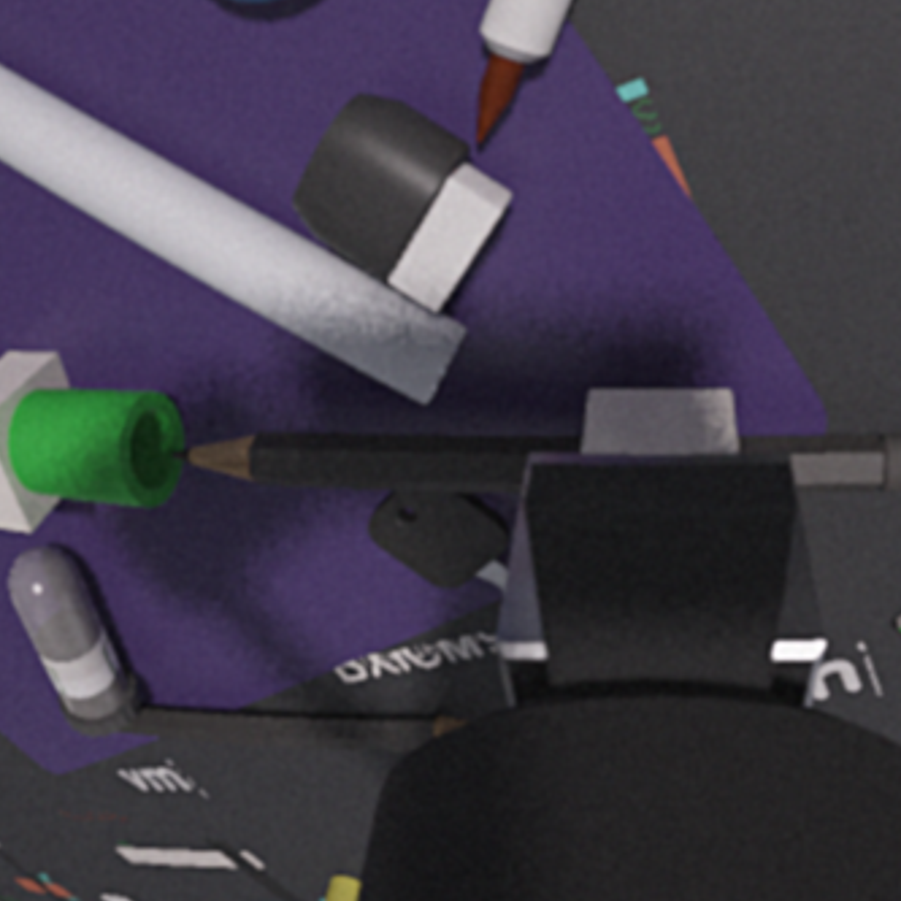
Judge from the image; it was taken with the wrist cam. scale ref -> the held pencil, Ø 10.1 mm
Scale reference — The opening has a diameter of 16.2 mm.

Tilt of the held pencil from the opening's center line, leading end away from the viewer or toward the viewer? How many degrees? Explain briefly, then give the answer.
Leading end at x=172, y=455
50 mm back along its center line: x=410, y=462
If it were straight, that would be at x=407, y=468
The difference has a component of 3.4 px away from the viewer
At about 1.83 px/mm, that's 3.4 / 1.83 = 1.9 mm
Its rear end leans asin(1.9 / 50) = 2° that way, so its leading end points toward the viewer
=> 2 degrees toward

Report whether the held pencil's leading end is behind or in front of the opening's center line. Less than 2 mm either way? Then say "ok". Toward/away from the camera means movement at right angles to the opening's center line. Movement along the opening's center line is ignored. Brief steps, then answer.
Leading end at x=172, y=455, opening at x=153, y=449
Gap along the axis ≈ 5.1 mm
Pushed straight in, it lands at x=152, y=453
Its miss has a component of 0.2 px toward the viewer
Scale that way ≈ 2.85 px/mm
Offset = 0.2 / 2.85 = 0.1 mm
=> ok

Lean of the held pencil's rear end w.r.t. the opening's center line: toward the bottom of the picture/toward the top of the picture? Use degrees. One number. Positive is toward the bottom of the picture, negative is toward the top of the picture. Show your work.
Leading end at x=172, y=455
50 mm back along its center line: x=410, y=462
If it were straight, that would be at x=407, y=468
The difference has a component of 5.6 px toward the top of the picture
At about 5.69 px/mm, that's 5.6 / 5.69 = 1.0 mm
Its rear end leans asin(1.0 / 50) = 1° that way, so its leading end points toward the bottom of the picture
=> -1
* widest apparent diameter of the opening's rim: 82 px
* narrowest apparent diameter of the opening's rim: 46 px
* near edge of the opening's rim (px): x=129, y=447
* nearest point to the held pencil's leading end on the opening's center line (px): x=173, y=450
